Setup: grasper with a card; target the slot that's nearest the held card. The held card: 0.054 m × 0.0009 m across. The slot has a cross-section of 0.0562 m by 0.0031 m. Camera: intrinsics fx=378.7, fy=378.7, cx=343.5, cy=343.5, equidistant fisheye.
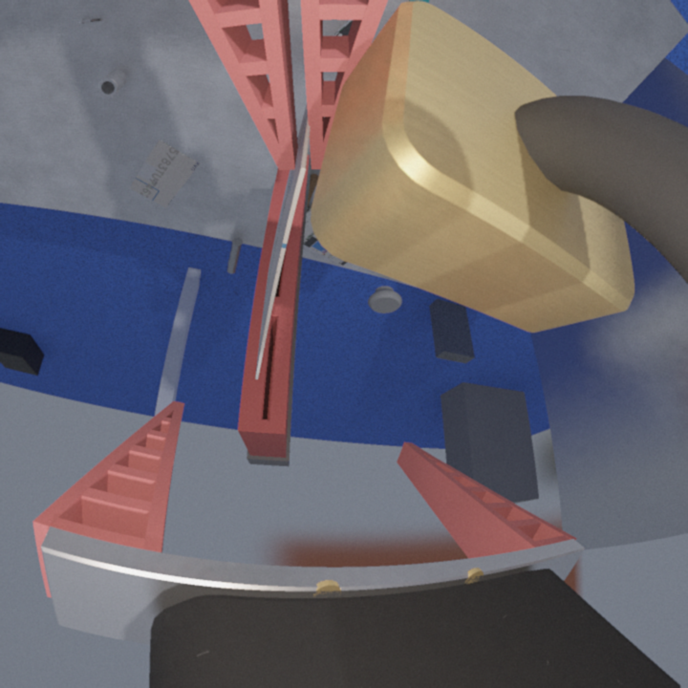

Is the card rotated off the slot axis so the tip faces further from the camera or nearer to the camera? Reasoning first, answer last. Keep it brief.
Tip at (263, 318)
50 mm back along its center line: (283, 221)
If it were straight, that would be at (257, 228)
The difference has a component of 6.3 px further from the camera
At about 2.38 px/mm, that's 6.3 / 2.38 = 2.6 mm
Its back end leans asin(2.6 / 50) = 3° that way, so its tip points nearer to the camera
So: nearer
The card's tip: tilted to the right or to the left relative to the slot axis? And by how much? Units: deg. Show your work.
Tip at (263, 318)
50 mm back along its center line: (283, 221)
If it were straight, that would be at (257, 228)
The difference has a component of 26.5 px to the right
At about 3.42 px/mm, that's 26.5 / 3.42 = 7.7 mm
Its back end leans asin(7.7 / 50) = 9° that way, so its tip points to the left
So: left, 9 degrees
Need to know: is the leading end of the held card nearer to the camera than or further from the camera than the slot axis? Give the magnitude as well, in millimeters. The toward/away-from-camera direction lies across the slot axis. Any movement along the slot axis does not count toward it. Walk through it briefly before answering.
Tip at (263, 318), slot at (270, 364)
Gap along the axis ≈ 41.7 mm
Pushed straight in, it lands at (267, 362)
Its miss has a component of 2.0 px further from the camera
Scale that way ≈ 1.85 px/mm
Offset = 2.0 / 1.85 = 1.1 mm
So: further, 1.1 mm
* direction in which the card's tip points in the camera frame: [-0.28, 0.52, 0.81]
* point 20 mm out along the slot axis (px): (268, 345)
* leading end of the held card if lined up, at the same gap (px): (266, 320)
